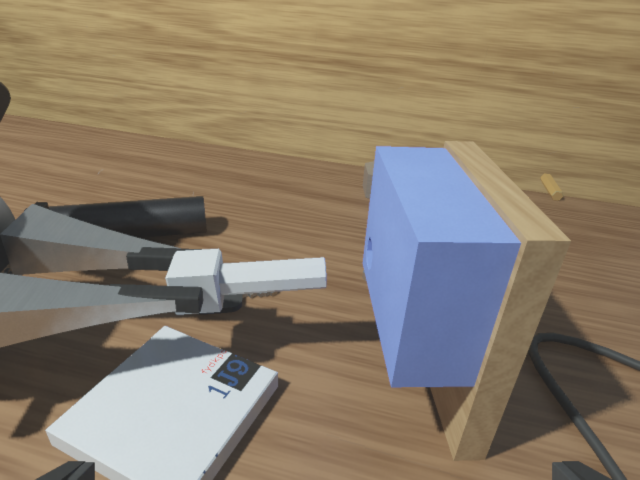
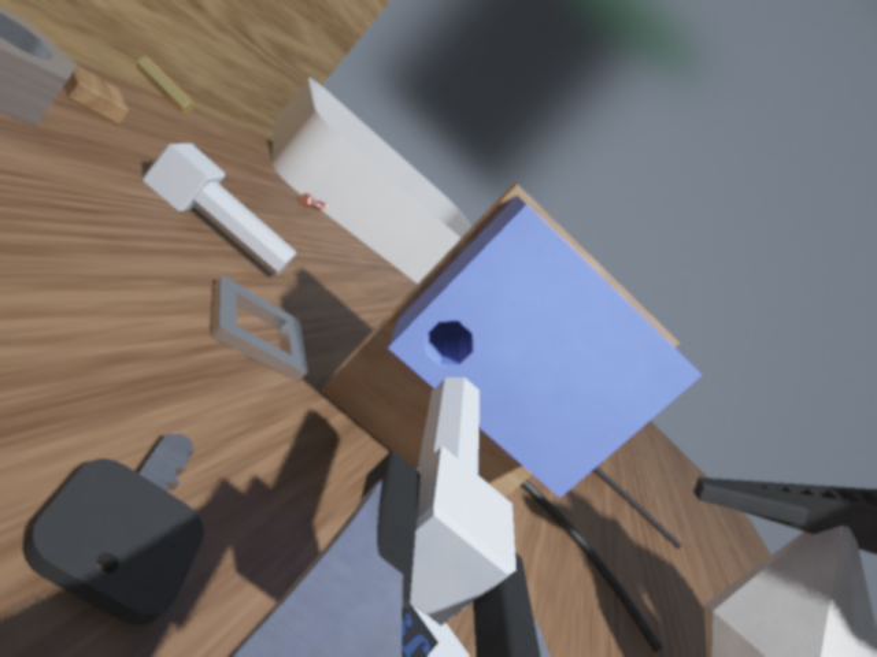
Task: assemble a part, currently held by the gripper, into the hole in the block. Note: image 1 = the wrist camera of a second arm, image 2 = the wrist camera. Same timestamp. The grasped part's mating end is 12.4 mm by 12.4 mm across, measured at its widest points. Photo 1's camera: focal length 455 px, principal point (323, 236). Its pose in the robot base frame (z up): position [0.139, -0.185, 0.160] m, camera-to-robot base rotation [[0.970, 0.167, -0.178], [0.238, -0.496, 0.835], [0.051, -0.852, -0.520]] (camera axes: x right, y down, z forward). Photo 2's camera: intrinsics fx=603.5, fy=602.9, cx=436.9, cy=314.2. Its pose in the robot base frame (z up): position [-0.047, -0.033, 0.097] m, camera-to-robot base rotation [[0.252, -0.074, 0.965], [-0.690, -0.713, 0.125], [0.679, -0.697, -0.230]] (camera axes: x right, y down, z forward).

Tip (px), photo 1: (325, 273)
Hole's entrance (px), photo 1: (369, 253)
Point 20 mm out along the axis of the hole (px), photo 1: (323, 253)
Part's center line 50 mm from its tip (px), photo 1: (205, 280)
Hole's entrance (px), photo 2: (449, 343)
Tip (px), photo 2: (455, 398)
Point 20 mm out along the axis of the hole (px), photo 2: (447, 368)
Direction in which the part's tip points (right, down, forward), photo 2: [0.08, -0.34, 0.94]
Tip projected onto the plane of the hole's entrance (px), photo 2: (456, 371)
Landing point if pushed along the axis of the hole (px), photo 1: (370, 273)
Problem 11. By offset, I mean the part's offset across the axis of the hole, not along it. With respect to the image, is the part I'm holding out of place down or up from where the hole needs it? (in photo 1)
down
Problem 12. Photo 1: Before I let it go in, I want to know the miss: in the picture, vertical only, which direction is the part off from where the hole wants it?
Down
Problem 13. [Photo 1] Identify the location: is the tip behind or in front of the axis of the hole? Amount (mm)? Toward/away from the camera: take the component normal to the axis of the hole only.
In front, 3.3 mm
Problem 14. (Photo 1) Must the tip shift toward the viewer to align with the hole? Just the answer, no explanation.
No
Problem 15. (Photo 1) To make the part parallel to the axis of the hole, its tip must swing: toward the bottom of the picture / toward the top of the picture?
Down
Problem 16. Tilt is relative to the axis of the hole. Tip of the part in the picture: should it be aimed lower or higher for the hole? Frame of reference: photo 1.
lower
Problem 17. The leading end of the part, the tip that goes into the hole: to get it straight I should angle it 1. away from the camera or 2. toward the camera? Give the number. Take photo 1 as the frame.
1
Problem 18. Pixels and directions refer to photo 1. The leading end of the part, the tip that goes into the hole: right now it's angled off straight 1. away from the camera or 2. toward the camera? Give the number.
2
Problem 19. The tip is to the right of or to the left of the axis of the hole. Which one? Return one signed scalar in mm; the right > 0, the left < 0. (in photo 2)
2.4
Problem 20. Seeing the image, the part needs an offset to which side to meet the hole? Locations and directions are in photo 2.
The left
